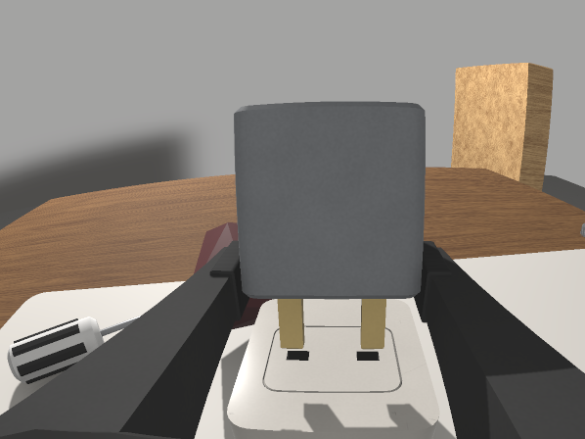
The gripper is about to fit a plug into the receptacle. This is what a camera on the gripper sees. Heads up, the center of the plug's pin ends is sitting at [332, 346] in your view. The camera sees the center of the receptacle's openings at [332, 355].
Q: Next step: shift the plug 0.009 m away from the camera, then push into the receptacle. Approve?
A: Not yet. Tilt the plug's tail end 11° toward the camera, pivoting on its lower end. Then make that move, and slide it straight in.

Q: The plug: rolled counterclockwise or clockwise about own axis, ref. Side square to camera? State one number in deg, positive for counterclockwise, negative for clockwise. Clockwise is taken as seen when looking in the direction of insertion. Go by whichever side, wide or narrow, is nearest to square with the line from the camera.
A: -2
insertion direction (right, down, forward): [0.01, 0.90, 0.44]
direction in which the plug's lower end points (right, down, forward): [0.01, 0.96, 0.27]
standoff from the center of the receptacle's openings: 0.011 m
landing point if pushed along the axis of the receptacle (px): [332, 375]
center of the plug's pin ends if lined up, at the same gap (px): [332, 327]
